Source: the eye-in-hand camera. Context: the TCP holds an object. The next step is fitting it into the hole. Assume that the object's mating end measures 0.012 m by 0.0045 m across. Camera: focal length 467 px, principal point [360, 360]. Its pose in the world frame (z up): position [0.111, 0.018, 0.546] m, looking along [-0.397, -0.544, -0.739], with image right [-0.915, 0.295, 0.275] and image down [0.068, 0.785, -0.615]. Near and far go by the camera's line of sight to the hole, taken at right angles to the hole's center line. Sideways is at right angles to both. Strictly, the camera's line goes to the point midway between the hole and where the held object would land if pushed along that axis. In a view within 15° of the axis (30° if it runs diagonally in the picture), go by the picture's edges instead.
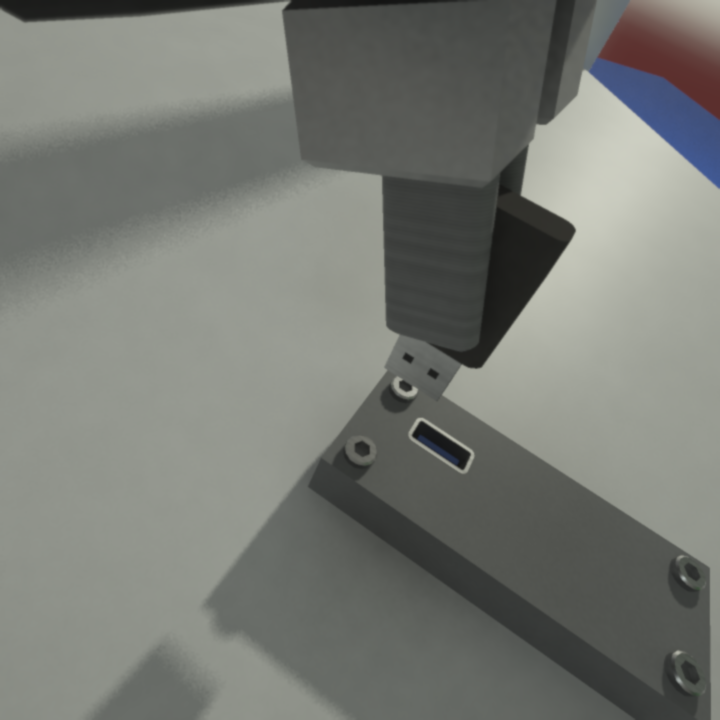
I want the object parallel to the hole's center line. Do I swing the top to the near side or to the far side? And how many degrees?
Near side, 2 deg
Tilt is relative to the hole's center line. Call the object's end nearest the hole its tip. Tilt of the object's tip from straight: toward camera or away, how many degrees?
Toward, 2°
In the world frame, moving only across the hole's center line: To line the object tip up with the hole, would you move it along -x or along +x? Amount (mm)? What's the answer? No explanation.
-x, 8.2 mm
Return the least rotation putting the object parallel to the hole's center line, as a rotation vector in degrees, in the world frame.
[-2, 1, 0]
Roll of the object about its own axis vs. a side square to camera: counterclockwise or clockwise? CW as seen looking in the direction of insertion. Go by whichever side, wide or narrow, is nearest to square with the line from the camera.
Clockwise
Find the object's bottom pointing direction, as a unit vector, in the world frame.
[0.01, 0.04, -1.00]
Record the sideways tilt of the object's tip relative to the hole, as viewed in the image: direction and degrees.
Right, 2°
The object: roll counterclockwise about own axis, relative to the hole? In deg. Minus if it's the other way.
-1
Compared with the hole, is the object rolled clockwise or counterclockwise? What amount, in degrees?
Clockwise, 1 deg
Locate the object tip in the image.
[414, 378]
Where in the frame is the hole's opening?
[441, 444]
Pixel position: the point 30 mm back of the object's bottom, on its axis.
[487, 251]
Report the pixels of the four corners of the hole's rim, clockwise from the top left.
[420, 419], [471, 453], [463, 471], [410, 436]
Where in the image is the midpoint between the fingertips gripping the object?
[446, 317]
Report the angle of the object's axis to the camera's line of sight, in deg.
46 deg
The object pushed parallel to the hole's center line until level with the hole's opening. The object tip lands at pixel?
[392, 413]
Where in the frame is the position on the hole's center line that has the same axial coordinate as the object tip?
[468, 412]
